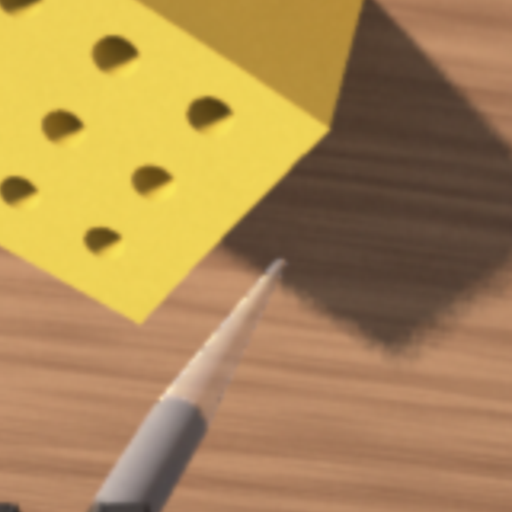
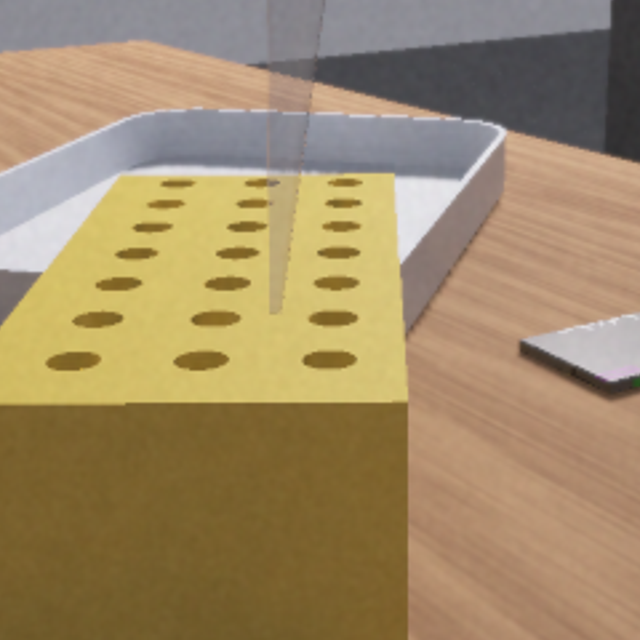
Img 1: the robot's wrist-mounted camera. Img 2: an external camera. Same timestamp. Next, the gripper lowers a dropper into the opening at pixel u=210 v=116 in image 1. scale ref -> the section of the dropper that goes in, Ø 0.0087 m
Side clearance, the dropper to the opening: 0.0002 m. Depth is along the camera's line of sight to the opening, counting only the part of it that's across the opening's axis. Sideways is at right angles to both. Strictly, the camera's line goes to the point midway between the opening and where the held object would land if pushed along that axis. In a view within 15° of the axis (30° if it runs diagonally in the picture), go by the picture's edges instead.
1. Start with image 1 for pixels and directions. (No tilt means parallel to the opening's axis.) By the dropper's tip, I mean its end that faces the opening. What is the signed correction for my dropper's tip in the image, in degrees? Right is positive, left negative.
-12°

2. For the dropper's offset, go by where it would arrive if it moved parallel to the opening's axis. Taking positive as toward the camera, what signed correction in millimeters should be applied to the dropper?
+15.0 mm

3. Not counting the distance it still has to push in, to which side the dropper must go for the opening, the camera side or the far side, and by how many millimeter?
To the camera side, 15.0 mm.

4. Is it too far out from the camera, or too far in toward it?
Too far out from the camera, 15.0 mm.

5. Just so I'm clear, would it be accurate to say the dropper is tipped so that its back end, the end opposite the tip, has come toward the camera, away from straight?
Yes

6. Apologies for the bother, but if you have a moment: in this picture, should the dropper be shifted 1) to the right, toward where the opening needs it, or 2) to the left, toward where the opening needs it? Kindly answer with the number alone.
2

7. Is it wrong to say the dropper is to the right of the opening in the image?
No
